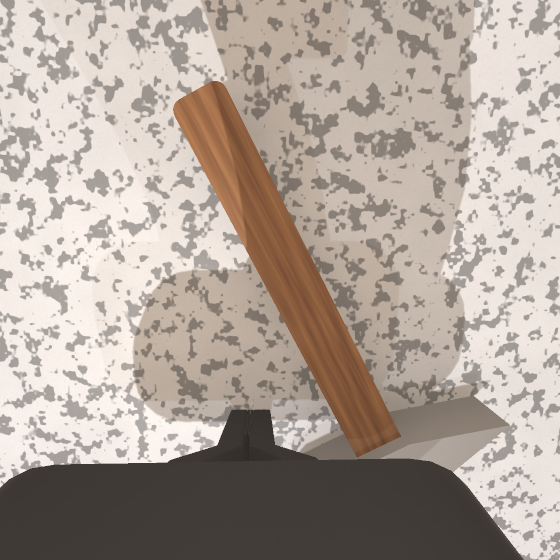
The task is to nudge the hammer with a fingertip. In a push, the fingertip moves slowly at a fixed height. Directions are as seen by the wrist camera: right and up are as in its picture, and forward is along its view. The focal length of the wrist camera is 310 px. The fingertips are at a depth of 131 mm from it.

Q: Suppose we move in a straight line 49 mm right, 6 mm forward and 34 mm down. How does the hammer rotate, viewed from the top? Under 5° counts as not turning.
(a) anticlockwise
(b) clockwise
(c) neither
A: a

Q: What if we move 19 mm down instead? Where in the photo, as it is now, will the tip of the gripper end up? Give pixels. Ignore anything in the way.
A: [250, 469]

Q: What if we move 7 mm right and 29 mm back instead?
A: [265, 467]

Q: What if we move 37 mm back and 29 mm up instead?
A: [238, 384]

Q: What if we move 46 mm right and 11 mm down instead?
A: [360, 450]
